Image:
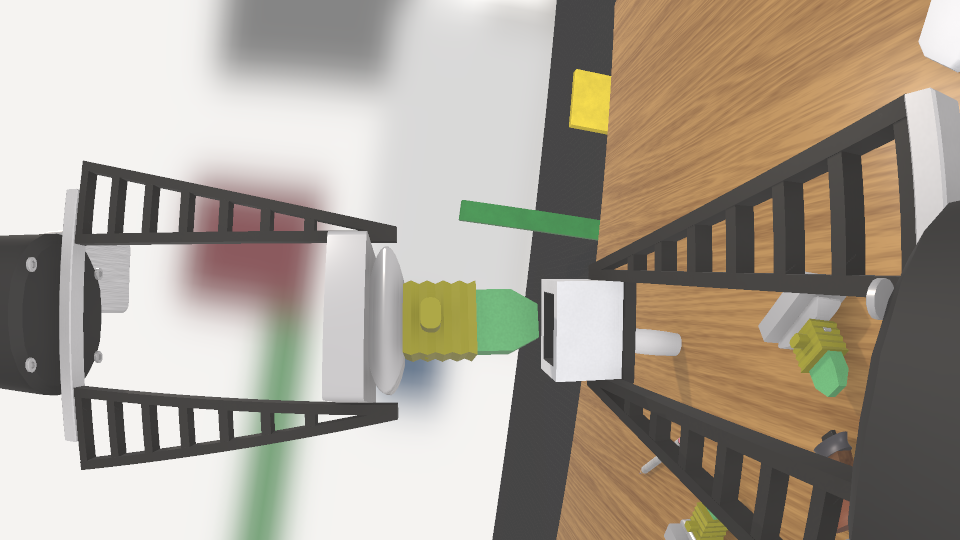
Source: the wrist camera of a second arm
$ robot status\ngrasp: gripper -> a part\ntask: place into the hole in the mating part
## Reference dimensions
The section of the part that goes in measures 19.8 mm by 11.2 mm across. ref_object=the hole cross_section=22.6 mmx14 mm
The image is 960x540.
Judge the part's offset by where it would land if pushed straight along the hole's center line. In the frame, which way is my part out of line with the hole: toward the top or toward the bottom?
top
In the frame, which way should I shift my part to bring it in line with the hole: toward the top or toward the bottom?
bottom
